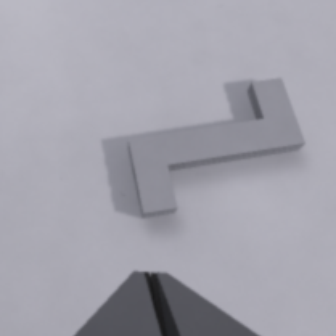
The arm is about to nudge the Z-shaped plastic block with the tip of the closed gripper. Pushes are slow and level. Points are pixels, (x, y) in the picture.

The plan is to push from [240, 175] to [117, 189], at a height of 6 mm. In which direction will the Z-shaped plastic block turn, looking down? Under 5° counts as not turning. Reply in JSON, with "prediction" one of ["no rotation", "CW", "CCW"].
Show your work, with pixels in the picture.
In the picture, it goes mostly left.
The center of mass is at [214, 145].
The push's line passes below the center of mass.
Pushing left, below the center of mass, turns it clockwise.
Answer: {"prediction": "CW"}
